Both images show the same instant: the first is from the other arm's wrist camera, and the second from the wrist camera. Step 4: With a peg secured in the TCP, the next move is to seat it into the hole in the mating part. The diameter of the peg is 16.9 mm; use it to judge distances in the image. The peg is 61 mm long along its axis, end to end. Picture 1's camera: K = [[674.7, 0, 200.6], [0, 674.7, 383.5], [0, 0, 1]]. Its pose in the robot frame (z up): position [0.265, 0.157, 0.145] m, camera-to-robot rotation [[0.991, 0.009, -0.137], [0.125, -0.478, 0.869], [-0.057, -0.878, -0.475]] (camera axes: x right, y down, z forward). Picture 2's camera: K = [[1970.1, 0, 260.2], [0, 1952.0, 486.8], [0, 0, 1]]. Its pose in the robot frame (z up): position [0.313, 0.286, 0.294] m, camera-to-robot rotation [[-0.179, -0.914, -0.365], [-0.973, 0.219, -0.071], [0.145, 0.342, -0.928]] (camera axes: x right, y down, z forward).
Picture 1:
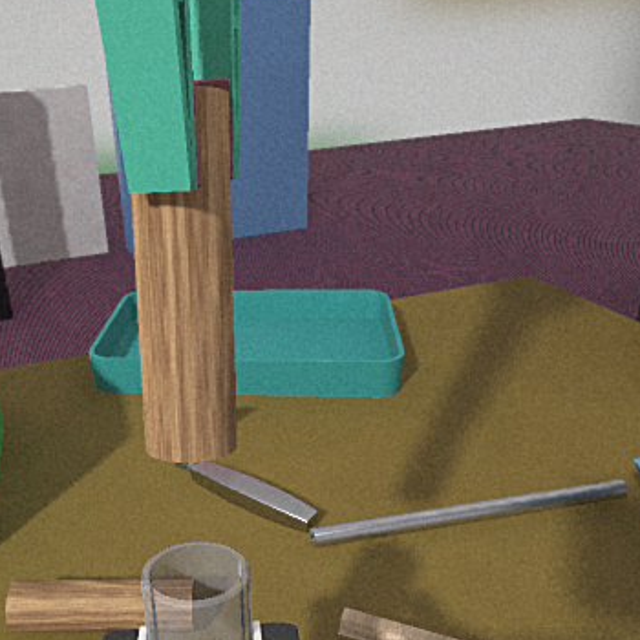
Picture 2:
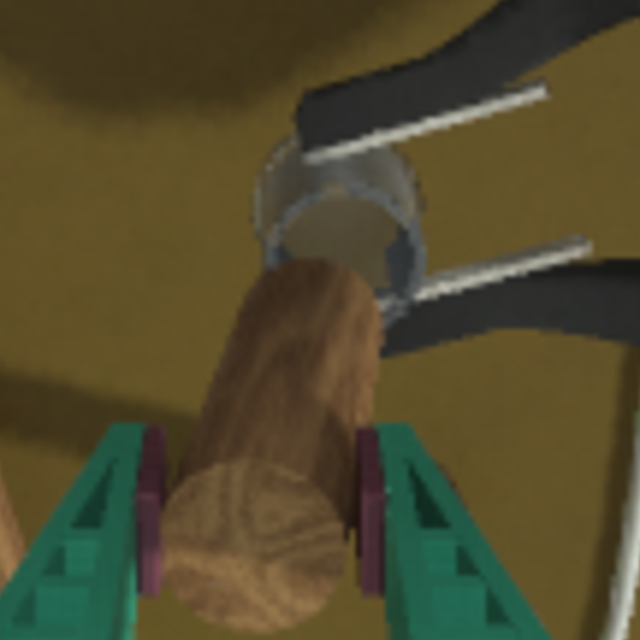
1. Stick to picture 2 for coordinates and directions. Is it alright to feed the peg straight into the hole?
No. Tilt the peg's rear end 6° right, pivoting on its tip. Move the peg 4.9 mm right. Then guide it straight in.

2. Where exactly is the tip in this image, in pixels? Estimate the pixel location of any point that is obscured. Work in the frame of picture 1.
[191, 446]

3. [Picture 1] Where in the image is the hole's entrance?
[195, 570]

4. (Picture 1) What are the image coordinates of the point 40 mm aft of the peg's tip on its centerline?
[182, 224]

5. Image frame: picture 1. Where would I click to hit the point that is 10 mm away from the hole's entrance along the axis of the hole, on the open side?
[191, 524]

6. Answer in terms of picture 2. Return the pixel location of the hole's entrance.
[344, 263]

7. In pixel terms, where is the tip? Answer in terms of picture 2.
[310, 327]

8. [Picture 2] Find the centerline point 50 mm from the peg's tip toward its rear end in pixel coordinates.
[263, 499]

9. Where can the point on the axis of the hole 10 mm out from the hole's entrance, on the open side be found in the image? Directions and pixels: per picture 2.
[347, 286]

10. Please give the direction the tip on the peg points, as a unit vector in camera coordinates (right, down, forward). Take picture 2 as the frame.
[0.11, -0.40, 0.91]

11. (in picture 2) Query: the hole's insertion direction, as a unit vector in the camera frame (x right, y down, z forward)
[0.00, -0.40, 0.92]

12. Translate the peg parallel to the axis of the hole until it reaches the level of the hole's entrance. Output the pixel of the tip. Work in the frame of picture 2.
[306, 268]

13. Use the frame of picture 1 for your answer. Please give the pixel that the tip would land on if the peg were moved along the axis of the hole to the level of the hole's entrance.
[199, 555]
